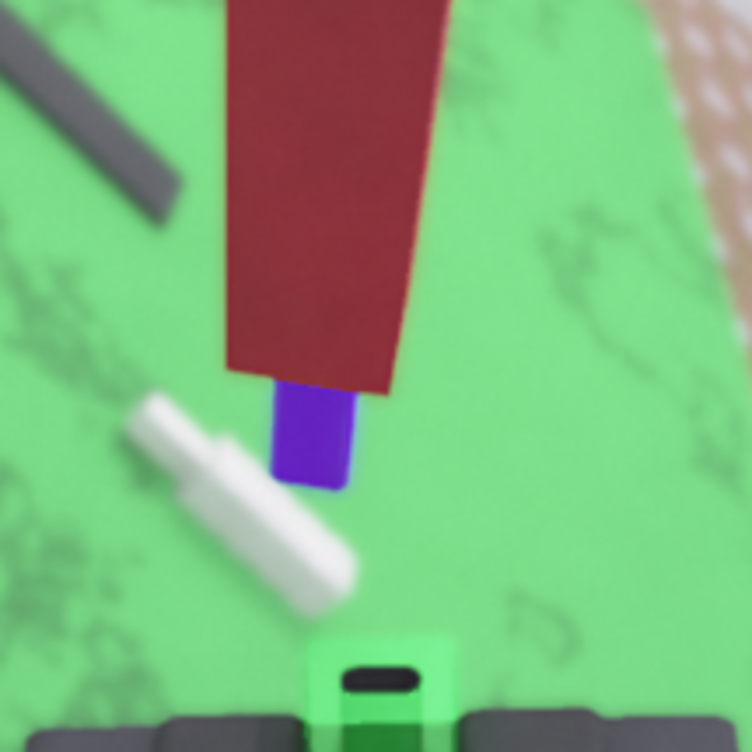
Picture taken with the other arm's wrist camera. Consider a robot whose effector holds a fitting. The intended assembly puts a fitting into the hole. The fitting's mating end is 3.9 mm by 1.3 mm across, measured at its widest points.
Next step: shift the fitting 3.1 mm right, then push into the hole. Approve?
No. Tilt the fitting's tail end 5° left and 3° to the far side, pivoting on its tip. Turn it 9° counterclockwise, as seen from its tail end. Then make that move, and push it straight in.

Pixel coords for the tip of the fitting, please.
(309, 478)

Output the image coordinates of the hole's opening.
(380, 679)

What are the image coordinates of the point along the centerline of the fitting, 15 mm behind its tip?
(327, 240)

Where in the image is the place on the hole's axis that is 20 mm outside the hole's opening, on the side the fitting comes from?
(376, 410)

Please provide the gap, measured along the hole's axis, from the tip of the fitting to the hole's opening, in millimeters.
15.9

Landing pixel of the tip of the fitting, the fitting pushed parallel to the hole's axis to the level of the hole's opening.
(320, 684)

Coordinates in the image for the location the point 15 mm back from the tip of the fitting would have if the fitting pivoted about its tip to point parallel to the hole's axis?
(295, 228)

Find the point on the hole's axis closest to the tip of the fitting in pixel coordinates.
(377, 472)
